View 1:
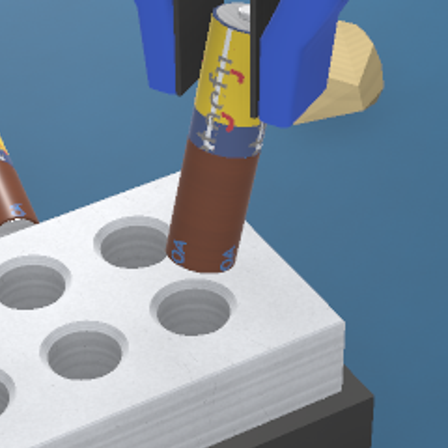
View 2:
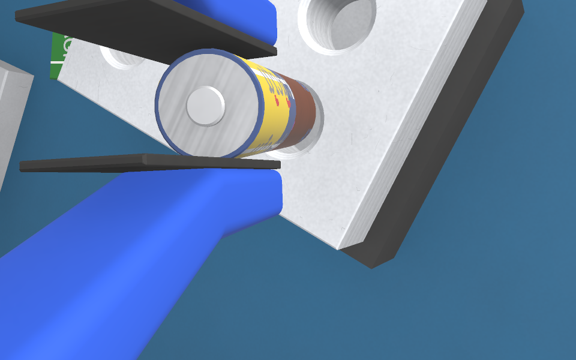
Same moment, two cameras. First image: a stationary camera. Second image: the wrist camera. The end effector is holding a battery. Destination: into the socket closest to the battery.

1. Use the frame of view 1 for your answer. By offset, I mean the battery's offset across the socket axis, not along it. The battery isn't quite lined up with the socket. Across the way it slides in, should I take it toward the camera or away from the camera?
toward
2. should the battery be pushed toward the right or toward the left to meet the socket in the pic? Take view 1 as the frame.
toward the left
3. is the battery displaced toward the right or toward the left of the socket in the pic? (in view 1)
toward the right
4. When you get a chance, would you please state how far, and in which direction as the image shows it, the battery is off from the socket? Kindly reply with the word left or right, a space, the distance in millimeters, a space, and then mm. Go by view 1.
right 2 mm
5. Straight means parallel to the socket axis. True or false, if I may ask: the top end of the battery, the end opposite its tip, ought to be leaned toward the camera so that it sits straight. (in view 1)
True
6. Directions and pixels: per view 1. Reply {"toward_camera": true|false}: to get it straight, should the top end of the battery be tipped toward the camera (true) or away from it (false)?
{"toward_camera": true}
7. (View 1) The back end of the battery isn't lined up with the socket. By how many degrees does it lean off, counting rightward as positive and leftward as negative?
+12°
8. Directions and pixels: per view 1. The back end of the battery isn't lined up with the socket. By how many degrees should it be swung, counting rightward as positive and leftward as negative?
-12°
